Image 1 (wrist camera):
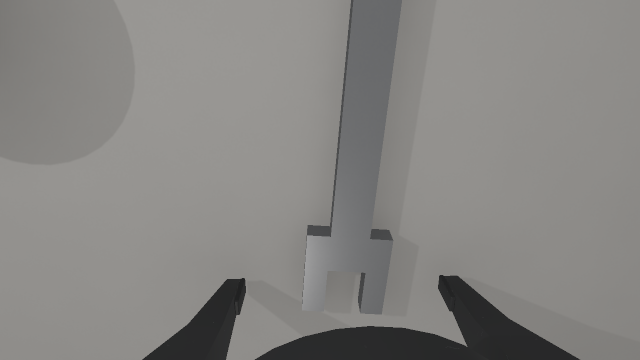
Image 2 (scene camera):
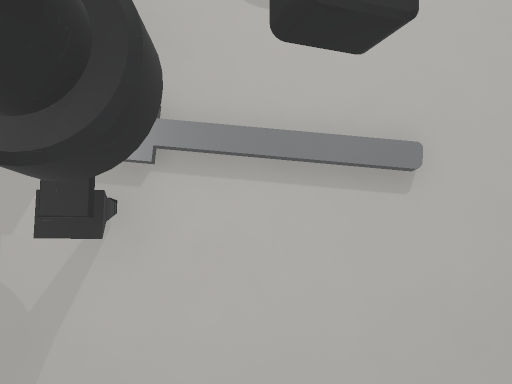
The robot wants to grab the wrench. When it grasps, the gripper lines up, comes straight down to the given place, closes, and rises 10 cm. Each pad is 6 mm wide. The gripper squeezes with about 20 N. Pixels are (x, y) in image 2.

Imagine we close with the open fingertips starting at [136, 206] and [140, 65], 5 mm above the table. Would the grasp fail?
No
